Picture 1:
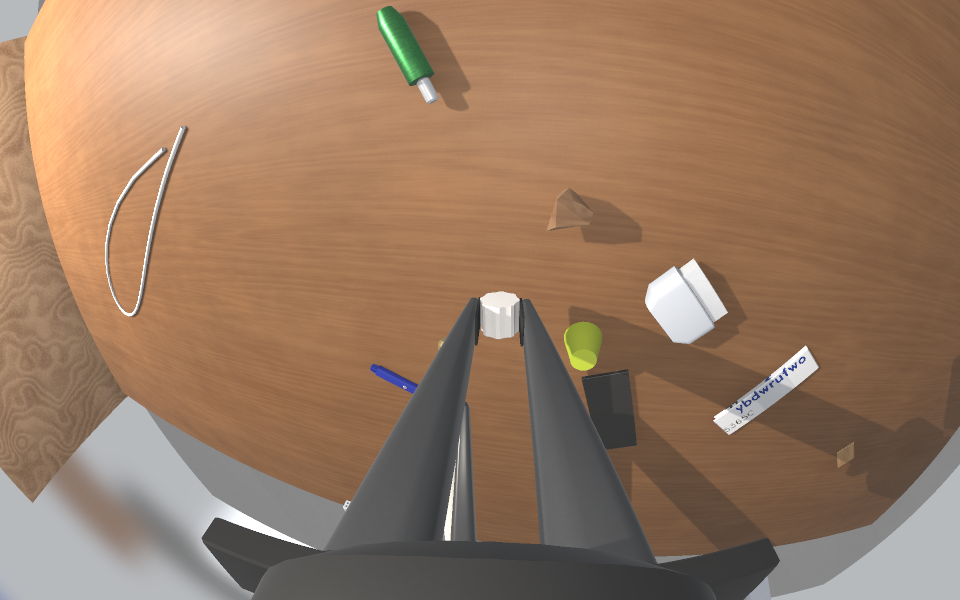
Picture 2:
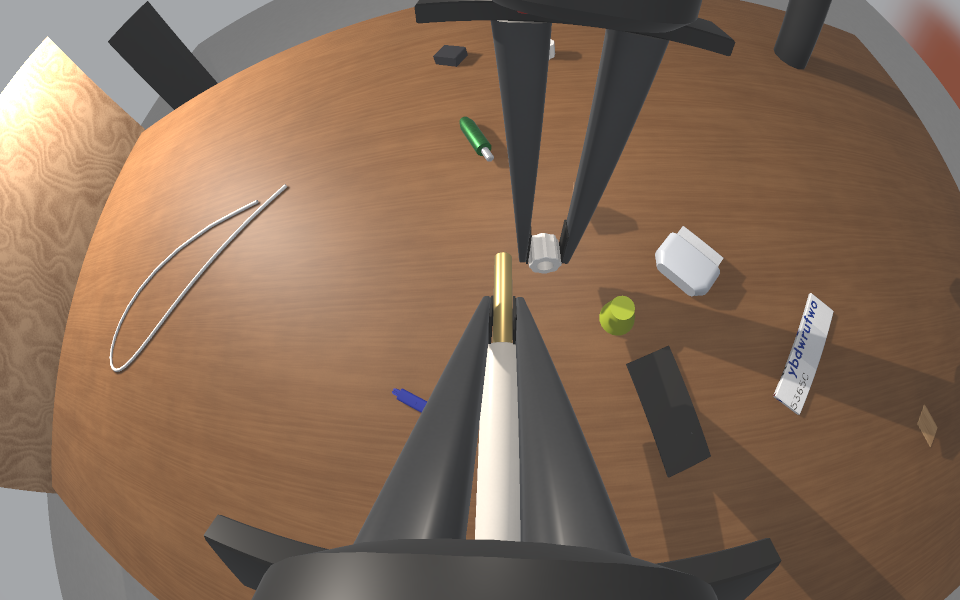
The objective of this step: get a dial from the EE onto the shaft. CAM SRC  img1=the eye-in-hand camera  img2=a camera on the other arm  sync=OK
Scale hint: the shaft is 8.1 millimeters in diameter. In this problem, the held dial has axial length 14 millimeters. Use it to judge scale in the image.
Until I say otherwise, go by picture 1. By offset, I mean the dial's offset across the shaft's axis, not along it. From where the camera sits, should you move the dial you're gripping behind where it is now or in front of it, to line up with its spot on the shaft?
In front
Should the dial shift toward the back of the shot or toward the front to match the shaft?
Toward the front
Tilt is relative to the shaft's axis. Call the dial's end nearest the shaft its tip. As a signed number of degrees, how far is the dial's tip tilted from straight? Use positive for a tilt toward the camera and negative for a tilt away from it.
-4°
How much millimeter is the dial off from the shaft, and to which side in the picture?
21.4 mm to the right
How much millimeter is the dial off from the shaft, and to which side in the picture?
21.4 mm to the right
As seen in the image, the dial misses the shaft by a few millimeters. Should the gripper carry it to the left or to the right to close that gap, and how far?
To the left, 21.4 mm
